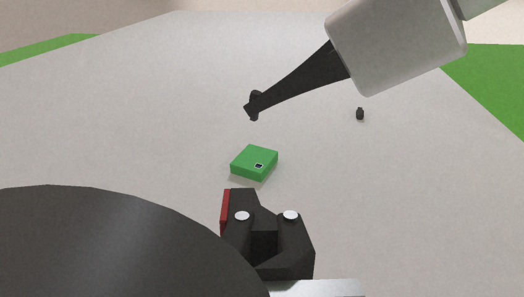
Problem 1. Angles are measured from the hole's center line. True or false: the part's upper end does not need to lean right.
true
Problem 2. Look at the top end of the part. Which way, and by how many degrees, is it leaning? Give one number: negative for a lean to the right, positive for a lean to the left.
-7°
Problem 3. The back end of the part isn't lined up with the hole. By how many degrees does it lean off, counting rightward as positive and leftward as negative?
+7°
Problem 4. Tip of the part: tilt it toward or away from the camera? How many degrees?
Toward, 6°
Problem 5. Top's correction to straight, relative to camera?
6° away from the camera.
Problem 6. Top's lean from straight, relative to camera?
6° toward the camera.
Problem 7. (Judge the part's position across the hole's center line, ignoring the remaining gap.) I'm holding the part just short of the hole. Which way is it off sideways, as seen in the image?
Left.
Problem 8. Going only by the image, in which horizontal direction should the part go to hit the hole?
Rightward
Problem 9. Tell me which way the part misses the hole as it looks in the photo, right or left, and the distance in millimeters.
Left, 4 millimeters
